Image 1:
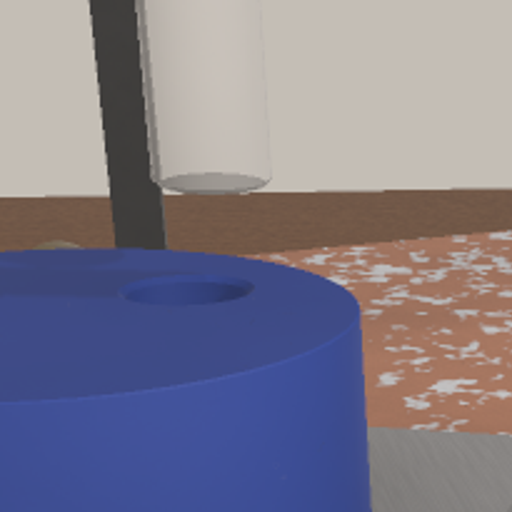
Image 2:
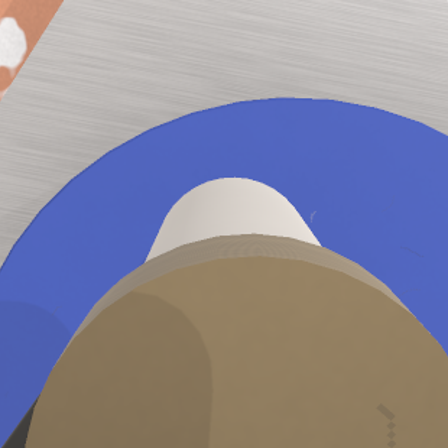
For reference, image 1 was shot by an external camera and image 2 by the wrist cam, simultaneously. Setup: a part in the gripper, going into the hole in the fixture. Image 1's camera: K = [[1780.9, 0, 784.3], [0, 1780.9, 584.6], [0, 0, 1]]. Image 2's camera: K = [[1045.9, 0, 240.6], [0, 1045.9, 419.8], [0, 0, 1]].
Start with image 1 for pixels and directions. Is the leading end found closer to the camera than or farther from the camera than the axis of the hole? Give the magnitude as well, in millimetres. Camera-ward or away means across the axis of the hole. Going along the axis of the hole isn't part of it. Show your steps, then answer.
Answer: Leading end at (213, 183), hole at (186, 289)
Gap along the axis ≈ 19.4 mm
Pushed straight in, it lands at (221, 286)
Its miss has a component of 2.0 px farther from the camera
Scale that way ≈ 1.24 px/mm
Offset = 2.0 / 1.24 = 1.6 mm
Answer: 1.6 mm farther

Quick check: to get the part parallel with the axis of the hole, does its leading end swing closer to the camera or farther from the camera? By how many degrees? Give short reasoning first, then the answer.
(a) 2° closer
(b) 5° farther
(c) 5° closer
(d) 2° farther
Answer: If it were straight, the part would be seen about 80° from end-on
It's seen about 78° from end-on
Its rear end leans 80 - 78 = 2° closer to the camera, so its leading end points farther from the camera
Answer: a

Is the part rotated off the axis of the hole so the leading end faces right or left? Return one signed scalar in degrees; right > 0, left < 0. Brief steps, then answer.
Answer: Leading end at (213, 183)
30 mm back along its center line: (200, 15)
If it were straight, that would be at (198, 14)
The difference has a component of 1.5 px right
At about 5.86 px/mm, that's 1.5 / 5.86 = 0.3 mm
Its rear end leans asin(0.3 / 30) = 1° that way, so its leading end points left
Answer: -1

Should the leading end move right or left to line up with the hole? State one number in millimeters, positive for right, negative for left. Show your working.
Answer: Leading end at (213, 183), hole at (186, 289)
Gap along the axis ≈ 19.4 mm
Pushed straight in, it lands at (221, 286)
Its miss has a component of 35.1 px right
Scale that way ≈ 5.55 px/mm
Offset = 35.1 / 5.55 = 6.3 mm
Answer: -6.3
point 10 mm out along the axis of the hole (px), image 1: (181, 236)
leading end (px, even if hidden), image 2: (233, 255)
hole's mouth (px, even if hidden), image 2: (236, 279)
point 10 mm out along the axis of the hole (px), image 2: (235, 290)
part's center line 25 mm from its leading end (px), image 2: (235, 285)
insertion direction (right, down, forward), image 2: [0.01, -0.29, 0.96]
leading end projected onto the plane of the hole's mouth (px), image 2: (235, 237)
